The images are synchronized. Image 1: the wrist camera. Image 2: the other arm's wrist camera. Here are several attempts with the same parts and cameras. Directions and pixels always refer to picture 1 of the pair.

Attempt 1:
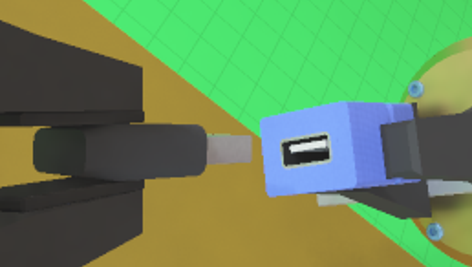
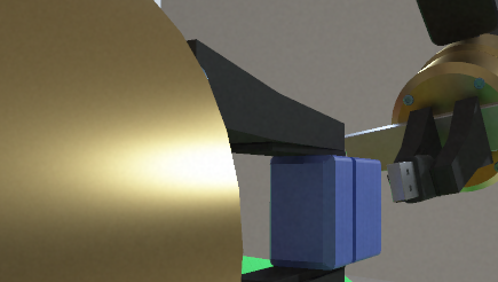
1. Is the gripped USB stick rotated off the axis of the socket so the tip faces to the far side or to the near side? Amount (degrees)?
far side, 4 deg

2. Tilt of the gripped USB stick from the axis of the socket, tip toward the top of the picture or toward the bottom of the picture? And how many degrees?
0 deg

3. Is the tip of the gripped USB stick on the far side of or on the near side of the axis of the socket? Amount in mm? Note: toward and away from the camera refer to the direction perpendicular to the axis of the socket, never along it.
near side, 6.3 mm

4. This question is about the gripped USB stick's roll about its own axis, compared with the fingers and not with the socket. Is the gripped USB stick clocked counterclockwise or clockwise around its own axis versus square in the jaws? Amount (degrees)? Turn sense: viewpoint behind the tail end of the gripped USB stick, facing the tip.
0 deg

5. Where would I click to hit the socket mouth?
[305, 150]

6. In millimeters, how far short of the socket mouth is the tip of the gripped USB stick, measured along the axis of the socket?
27.5 mm

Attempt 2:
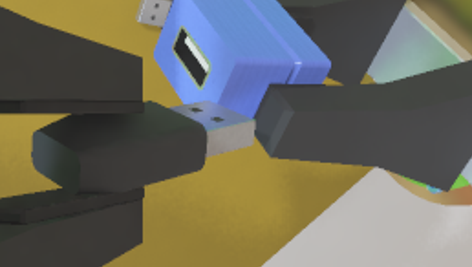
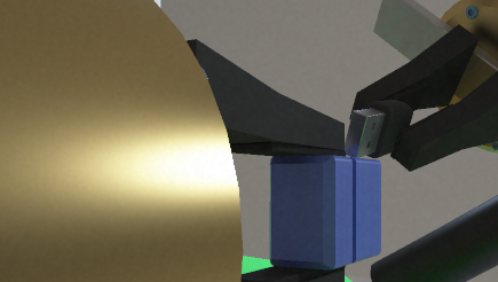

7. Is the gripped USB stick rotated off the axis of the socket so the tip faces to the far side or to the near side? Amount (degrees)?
far side, 8 deg

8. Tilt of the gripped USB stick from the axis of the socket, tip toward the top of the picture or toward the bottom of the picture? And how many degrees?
up, 8 deg

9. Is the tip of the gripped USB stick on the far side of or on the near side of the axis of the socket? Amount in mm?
near side, 14.9 mm

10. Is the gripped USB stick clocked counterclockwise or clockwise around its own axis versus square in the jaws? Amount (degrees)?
clockwise, 17 deg

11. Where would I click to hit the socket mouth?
[191, 57]

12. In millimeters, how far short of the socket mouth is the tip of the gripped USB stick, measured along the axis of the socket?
1.4 mm
